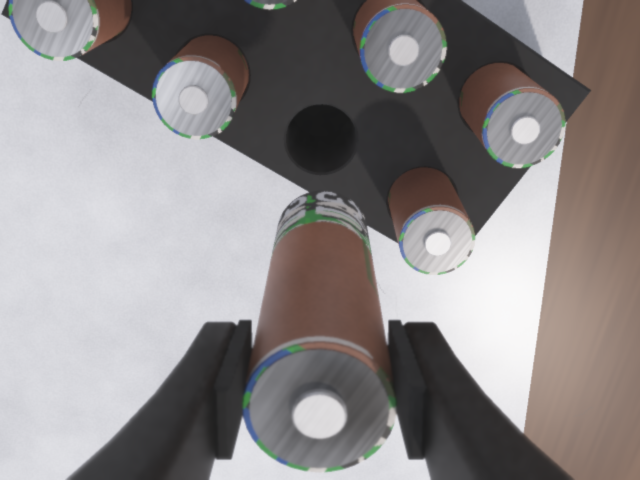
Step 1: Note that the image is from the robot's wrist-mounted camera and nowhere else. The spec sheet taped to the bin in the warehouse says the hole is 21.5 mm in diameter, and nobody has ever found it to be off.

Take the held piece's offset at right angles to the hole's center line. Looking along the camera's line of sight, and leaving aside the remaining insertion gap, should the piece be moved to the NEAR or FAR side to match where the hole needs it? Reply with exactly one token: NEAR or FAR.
NEAR
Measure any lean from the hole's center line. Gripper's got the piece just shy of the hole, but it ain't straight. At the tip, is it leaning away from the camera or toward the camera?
Away
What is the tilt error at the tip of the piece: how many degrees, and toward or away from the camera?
5° away from the camera
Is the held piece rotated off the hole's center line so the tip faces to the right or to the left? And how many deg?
0°
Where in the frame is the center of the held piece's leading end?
(322, 233)
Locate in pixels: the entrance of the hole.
(321, 139)
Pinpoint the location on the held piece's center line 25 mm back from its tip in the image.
(321, 276)
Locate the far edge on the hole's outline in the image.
(321, 173)
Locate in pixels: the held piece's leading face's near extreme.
(322, 189)
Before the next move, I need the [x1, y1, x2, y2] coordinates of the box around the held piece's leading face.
[277, 190, 367, 274]
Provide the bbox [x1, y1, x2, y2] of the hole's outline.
[286, 105, 356, 173]
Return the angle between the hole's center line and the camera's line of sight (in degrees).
17°
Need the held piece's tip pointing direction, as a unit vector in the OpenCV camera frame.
[0.01, -0.35, 0.94]
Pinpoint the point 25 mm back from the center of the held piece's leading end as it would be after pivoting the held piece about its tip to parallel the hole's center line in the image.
(322, 286)
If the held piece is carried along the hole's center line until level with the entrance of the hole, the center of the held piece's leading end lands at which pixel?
(321, 156)
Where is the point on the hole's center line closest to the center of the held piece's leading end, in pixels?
(321, 212)
